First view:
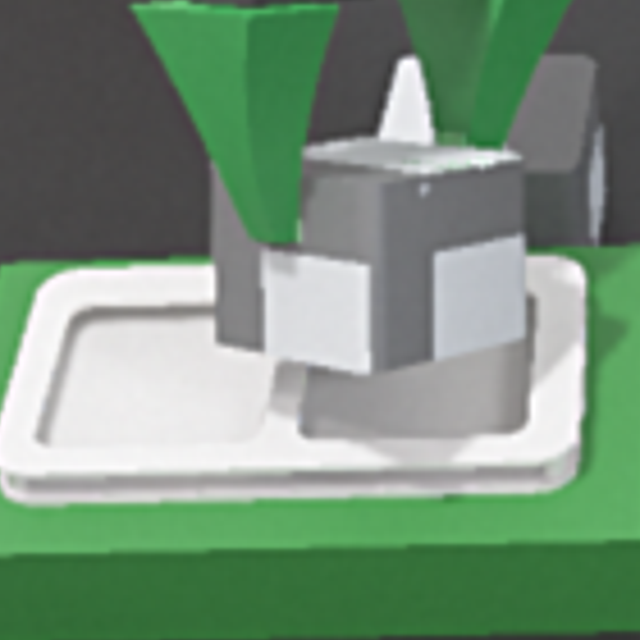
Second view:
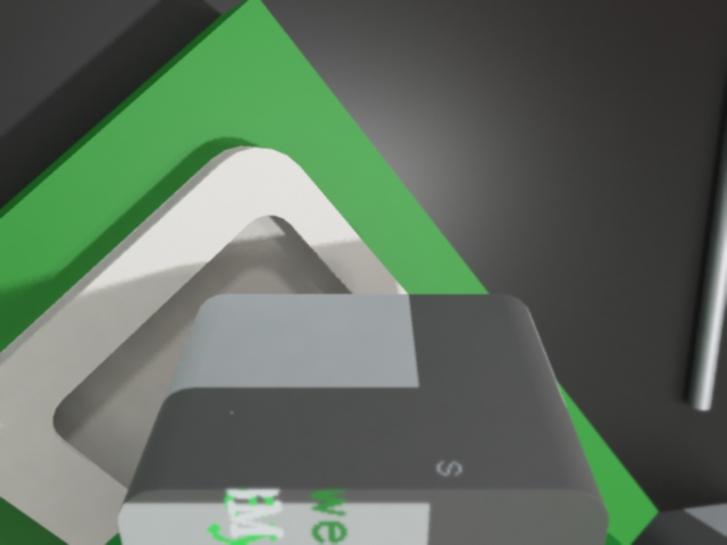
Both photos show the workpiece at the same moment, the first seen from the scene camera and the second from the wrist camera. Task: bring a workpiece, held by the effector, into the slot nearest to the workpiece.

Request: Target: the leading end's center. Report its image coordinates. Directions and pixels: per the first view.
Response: [370, 339]
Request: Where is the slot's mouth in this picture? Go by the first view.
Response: [419, 363]
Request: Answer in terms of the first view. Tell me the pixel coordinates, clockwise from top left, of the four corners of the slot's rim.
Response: [318, 294], [538, 288], [528, 436], [293, 442]
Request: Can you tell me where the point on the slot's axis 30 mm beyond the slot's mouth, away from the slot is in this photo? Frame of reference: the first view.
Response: [407, 263]
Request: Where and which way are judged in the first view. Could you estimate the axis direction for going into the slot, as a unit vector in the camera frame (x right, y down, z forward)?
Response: [0.07, 0.82, 0.57]
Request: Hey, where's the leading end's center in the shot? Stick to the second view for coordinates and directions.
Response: [363, 427]
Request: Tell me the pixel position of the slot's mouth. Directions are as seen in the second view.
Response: [261, 405]
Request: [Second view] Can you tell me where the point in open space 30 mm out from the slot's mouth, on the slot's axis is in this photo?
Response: [312, 477]
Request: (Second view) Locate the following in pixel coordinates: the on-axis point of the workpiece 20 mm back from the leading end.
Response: [363, 514]
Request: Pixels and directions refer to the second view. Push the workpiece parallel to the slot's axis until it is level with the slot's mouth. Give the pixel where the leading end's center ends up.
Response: [331, 394]
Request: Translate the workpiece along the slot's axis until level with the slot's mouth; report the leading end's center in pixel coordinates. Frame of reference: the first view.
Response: [378, 393]
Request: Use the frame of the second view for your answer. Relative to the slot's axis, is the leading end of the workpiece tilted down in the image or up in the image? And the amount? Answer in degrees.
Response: Up, 15.8°
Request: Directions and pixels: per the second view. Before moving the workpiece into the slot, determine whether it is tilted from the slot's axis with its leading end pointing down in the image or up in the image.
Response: Up
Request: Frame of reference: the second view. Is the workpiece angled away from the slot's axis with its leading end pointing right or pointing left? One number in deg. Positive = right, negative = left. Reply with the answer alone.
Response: 21.9
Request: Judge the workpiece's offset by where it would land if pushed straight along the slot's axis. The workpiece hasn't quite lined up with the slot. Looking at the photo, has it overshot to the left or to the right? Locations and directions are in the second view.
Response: It has overshot to the right.
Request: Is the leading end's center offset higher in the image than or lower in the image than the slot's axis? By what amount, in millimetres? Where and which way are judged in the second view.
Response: Higher, 0.1 mm
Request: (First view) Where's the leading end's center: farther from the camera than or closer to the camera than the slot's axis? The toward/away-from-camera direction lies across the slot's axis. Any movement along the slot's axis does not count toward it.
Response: Closer
